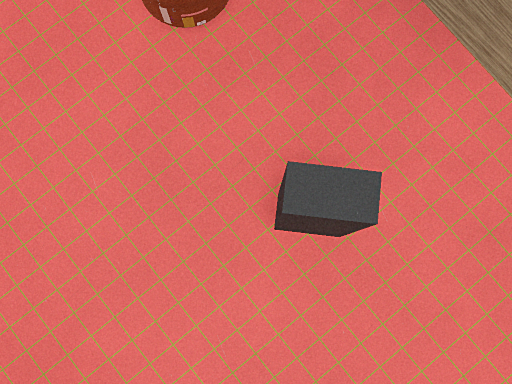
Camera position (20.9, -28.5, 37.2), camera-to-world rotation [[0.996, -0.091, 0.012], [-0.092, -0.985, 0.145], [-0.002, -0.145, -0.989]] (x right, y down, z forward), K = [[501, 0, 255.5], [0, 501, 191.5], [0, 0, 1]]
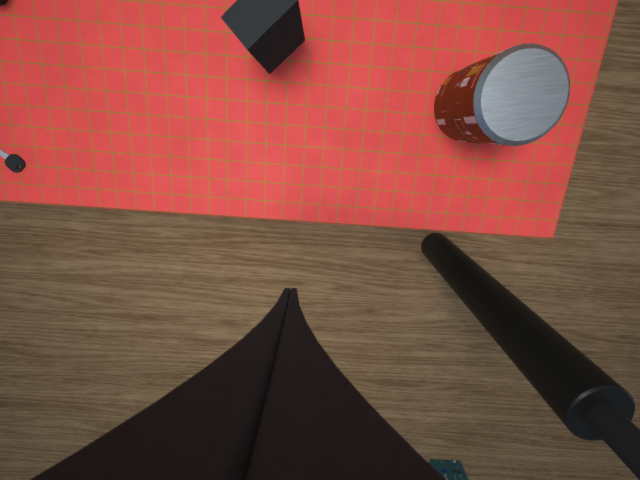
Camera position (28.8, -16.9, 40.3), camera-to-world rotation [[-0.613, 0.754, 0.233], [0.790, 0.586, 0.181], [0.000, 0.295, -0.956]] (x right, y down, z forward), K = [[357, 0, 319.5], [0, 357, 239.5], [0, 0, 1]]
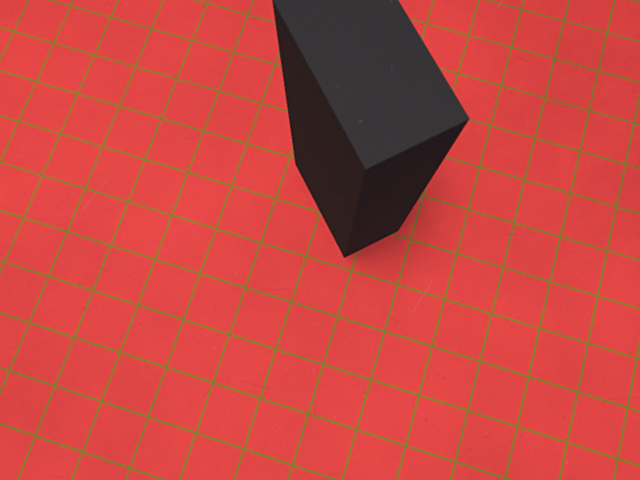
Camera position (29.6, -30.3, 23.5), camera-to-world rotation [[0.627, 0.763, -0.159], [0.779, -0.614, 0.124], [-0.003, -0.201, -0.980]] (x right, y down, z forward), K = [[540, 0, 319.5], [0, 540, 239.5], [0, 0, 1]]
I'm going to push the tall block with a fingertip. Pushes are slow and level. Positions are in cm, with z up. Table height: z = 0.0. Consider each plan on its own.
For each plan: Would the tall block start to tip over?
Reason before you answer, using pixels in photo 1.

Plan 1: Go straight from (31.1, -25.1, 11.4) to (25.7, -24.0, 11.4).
Center of mass: (318, 206)
Path: (446, 182) to (341, 170)
The push is 11.4 cm up, and the edge of the base is 2.6 cm past the center of mass.
Tipping takes table friction over about 0.2, and most tables have more.
Answer: Yes

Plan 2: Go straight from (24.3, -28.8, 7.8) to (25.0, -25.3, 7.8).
Center of mass: (318, 206)
Path: (315, 265) to (321, 204)
The push is 7.8 cm up, and the edge of the base is 1.4 cm past the center of mass.
Tipping takes table friction over about 0.2, and most tables have more.
Answer: Yes
